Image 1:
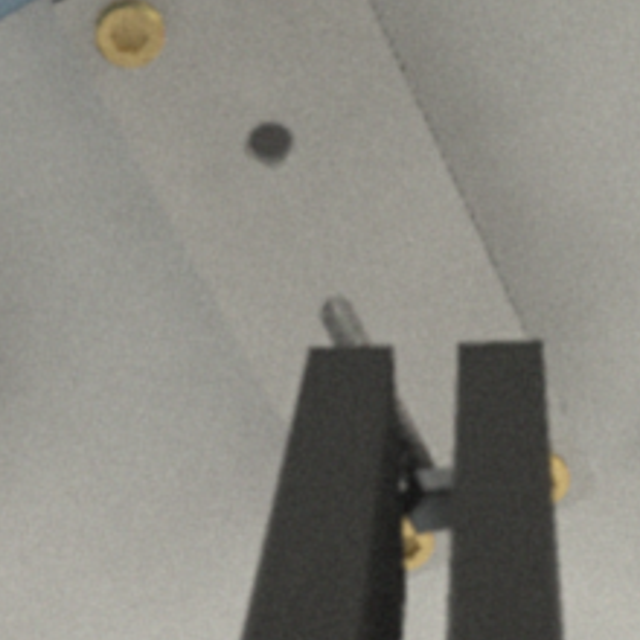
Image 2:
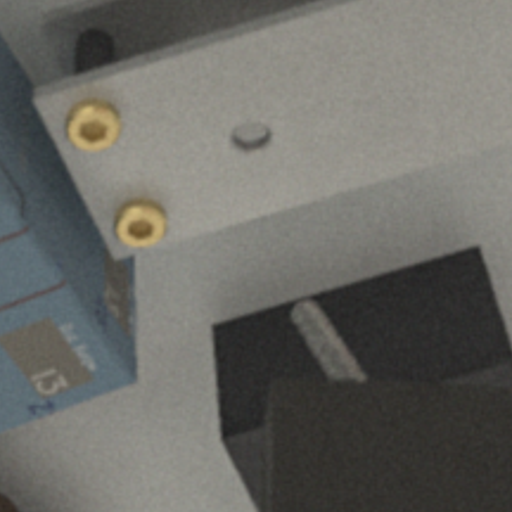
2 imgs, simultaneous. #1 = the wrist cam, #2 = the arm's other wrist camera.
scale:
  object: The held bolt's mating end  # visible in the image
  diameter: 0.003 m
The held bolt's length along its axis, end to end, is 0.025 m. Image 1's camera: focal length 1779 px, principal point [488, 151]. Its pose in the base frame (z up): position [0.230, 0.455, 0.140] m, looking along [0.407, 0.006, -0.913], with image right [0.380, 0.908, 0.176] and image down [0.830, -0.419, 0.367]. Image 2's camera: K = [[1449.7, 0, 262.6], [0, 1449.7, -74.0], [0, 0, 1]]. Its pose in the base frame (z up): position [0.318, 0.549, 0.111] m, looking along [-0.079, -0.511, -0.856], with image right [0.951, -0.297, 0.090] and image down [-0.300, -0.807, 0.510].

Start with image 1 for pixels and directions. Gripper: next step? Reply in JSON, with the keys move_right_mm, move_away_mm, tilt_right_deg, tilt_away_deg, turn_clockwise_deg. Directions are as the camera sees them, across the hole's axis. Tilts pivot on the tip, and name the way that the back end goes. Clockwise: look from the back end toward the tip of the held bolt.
{"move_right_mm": -2.8, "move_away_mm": -3.0, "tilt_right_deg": -10, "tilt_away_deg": -15, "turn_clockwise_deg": 0}
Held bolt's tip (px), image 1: [334, 308]
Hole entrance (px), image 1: [271, 145]
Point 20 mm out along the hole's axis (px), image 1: [285, 225]
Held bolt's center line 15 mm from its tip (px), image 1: [392, 422]
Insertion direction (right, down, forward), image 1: [-0.18, -0.37, 0.91]
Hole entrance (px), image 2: [251, 138]
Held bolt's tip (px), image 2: [305, 311]
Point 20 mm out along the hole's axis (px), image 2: [266, 252]
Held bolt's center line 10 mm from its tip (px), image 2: [341, 367]
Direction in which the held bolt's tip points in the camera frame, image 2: [-0.33, -0.31, 0.89]
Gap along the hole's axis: 32.1 mm
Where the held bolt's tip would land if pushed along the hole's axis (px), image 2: [275, 118]
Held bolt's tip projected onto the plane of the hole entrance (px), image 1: [303, 167]
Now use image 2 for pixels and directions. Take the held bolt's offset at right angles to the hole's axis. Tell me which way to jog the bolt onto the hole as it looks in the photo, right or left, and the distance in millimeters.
Left, 3.2 millimeters
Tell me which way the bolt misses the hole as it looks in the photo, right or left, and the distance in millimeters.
Right, 3.2 millimeters
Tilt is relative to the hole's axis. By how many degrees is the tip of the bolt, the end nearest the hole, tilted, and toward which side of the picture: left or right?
15° to the left
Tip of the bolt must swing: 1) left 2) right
2
